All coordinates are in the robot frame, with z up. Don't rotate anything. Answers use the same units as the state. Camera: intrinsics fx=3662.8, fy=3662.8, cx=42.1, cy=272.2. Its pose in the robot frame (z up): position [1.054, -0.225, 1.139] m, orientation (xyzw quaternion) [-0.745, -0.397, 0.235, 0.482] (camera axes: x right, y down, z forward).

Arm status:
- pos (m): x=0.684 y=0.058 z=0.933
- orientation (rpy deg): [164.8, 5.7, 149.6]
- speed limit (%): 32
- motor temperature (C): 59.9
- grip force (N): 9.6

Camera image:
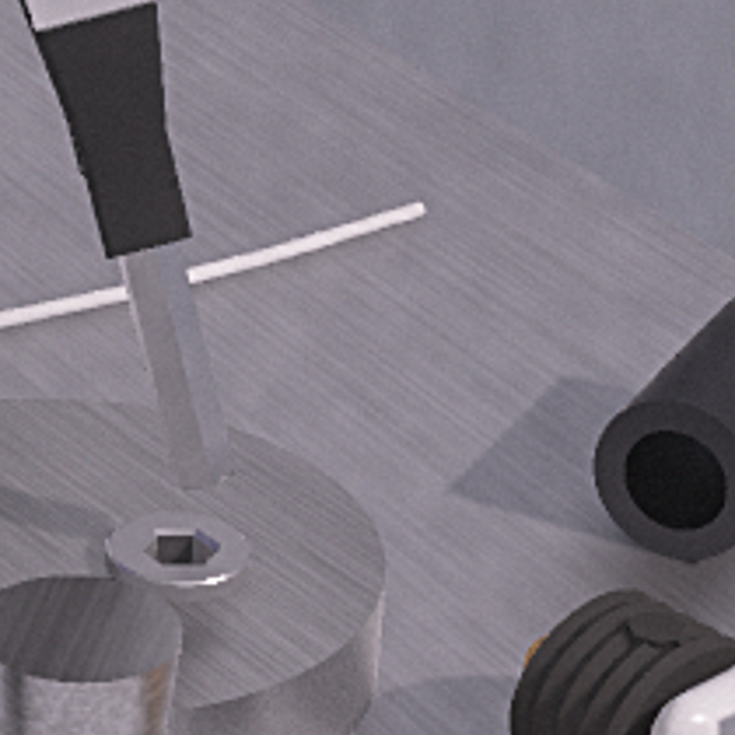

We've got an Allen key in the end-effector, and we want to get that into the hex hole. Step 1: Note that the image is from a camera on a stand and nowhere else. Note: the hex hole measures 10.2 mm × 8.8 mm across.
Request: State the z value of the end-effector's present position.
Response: 0.933

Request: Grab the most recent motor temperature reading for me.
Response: 59.9 C

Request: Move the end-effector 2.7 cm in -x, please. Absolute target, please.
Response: x=0.657 y=0.058 z=0.933

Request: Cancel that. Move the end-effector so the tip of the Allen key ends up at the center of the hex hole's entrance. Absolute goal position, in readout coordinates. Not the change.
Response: x=0.684 y=0.054 z=0.923
